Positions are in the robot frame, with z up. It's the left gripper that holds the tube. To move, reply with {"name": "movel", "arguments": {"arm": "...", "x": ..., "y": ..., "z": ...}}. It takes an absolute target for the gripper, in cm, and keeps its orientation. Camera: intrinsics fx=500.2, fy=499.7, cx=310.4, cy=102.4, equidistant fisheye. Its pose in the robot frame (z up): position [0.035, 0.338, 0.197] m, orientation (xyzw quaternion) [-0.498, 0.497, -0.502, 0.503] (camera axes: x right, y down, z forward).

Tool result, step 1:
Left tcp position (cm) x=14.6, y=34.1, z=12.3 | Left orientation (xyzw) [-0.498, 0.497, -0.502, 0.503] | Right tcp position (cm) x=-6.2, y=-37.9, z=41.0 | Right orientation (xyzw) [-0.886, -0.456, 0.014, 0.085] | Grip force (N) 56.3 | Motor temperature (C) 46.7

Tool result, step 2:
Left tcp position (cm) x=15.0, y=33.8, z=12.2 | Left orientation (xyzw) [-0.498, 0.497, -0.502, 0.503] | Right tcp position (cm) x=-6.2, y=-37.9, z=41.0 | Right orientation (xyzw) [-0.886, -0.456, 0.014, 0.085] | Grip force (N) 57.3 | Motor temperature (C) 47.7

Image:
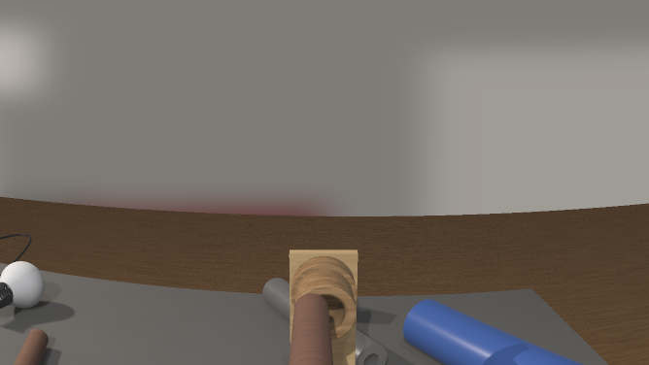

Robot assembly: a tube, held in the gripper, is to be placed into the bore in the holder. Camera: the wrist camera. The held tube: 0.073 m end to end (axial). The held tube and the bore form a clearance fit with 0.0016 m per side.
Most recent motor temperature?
47.7 C
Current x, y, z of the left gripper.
x=15.0, y=33.8, z=12.2
